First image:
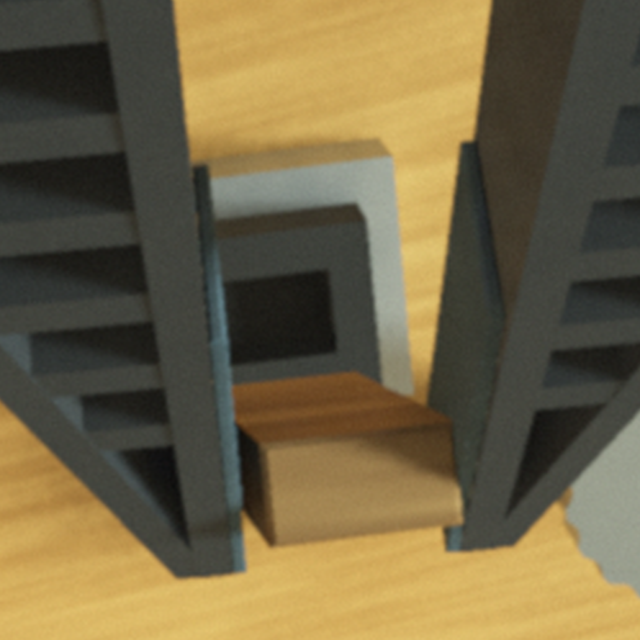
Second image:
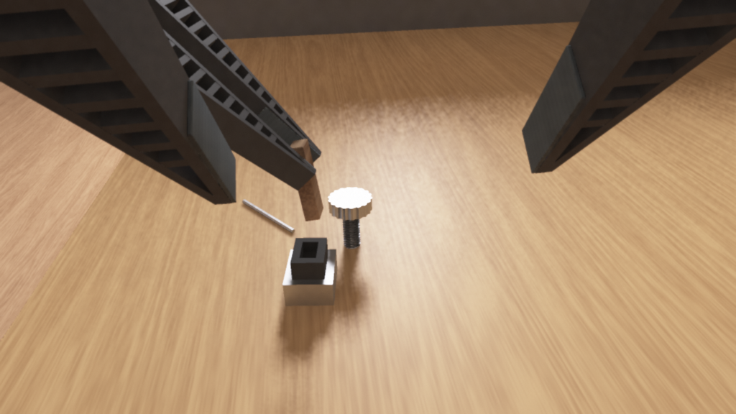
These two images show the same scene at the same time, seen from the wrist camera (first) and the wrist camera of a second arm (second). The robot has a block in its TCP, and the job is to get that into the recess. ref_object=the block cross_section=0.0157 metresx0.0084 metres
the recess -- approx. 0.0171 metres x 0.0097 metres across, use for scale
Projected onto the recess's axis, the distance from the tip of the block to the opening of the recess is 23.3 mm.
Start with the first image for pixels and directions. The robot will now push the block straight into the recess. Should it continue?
No. Swing the block's back end 5.2° left and 9.6° down in the image, pivoting on its tip. Move the block 1.3 mm left and 4.9 mm up in the image. Then slide it straight in.
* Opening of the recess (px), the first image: (259, 320)
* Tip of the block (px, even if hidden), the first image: (283, 420)
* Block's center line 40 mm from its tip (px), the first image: (356, 480)
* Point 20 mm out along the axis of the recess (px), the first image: (268, 366)
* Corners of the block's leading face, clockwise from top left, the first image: (207, 393), (350, 376), (356, 448), (215, 465)
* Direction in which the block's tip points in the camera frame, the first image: [-0.15, -0.23, 0.96]
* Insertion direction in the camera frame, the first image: [-0.06, -0.39, 0.92]
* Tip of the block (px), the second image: (314, 215)
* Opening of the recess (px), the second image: (309, 249)
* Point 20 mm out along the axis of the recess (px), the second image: (306, 220)
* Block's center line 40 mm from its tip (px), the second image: (299, 148)
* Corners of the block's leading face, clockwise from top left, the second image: (310, 210), (322, 208), (319, 219), (306, 221)
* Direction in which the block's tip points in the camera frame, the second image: [0.18, 0.91, 0.39]
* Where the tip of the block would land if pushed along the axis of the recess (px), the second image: (317, 248)
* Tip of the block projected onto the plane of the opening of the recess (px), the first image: (270, 362)
